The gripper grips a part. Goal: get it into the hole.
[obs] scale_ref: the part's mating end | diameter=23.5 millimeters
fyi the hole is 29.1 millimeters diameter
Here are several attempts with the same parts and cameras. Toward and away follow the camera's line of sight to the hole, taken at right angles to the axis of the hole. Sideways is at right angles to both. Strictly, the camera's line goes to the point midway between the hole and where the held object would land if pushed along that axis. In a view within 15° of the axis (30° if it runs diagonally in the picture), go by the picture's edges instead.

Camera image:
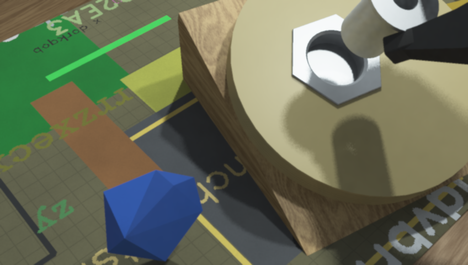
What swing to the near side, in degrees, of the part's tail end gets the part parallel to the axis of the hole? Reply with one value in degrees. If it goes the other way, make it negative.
-1

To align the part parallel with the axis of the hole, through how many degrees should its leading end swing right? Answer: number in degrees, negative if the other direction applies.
8

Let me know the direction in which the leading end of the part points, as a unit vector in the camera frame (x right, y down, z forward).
[-0.27, 0.30, 0.91]

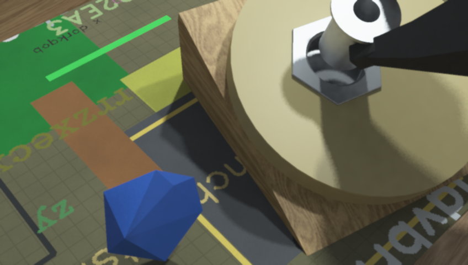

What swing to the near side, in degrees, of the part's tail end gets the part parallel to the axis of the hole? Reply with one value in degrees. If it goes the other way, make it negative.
-2

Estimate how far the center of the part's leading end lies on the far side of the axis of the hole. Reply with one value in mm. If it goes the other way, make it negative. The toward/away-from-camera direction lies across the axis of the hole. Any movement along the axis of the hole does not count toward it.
4.3

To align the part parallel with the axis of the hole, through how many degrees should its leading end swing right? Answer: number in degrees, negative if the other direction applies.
0

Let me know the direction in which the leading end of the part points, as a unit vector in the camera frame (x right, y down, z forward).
[-0.14, 0.36, 0.92]

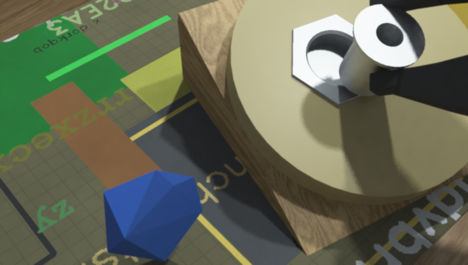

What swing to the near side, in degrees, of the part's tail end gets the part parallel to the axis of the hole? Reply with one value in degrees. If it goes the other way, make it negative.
1

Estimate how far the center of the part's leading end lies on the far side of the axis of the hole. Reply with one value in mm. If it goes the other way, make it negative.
-2.2

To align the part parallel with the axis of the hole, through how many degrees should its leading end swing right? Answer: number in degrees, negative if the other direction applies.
-2

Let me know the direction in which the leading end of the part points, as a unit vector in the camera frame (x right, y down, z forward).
[-0.14, 0.42, 0.90]

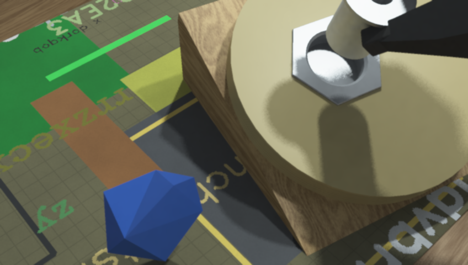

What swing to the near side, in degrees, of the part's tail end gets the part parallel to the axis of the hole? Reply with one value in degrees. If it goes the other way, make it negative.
0

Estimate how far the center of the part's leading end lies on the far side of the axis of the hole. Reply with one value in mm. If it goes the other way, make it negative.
0.0

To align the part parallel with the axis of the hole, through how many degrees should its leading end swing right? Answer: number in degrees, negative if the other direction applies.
0

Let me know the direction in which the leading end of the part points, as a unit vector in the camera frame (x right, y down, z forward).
[-0.17, 0.39, 0.91]

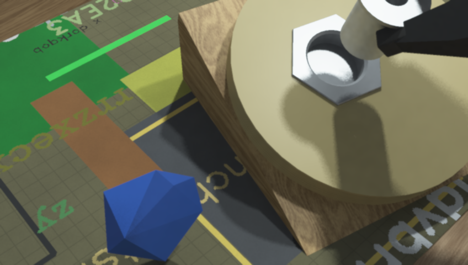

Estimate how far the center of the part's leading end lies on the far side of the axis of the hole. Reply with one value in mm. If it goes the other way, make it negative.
4.4

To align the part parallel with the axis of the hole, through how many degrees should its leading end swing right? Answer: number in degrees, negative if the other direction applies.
-1

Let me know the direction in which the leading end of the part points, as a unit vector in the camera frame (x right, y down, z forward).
[-0.16, 0.39, 0.91]

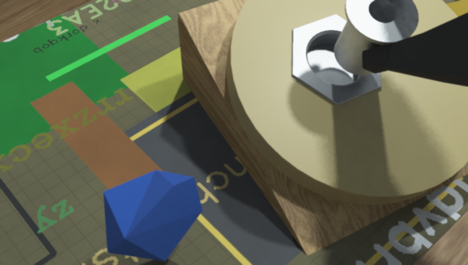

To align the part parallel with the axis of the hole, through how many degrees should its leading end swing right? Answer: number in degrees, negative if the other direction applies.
-4

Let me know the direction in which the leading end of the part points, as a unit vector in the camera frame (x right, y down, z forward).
[-0.11, 0.42, 0.90]

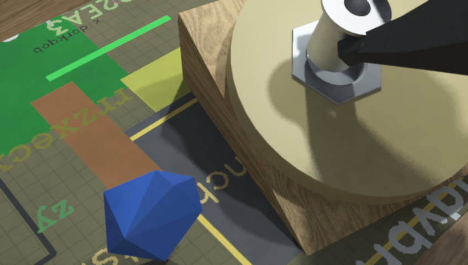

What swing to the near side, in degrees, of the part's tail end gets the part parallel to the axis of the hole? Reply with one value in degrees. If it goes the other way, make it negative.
6

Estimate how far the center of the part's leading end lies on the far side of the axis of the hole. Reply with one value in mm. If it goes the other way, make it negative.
-3.1

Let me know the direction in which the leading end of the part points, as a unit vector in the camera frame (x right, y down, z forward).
[-0.21, 0.48, 0.85]

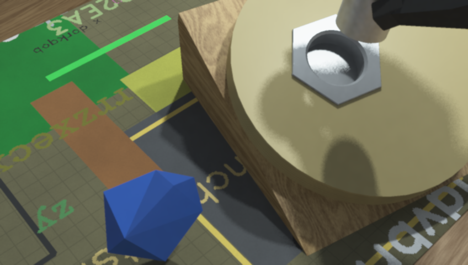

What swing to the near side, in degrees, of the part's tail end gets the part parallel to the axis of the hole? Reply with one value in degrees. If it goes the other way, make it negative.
19

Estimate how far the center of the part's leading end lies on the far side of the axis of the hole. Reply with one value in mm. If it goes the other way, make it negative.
-2.0

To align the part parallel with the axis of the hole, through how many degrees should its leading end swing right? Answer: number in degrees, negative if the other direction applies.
-10

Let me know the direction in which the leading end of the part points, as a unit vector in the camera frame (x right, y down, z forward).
[-0.18, 0.70, 0.69]
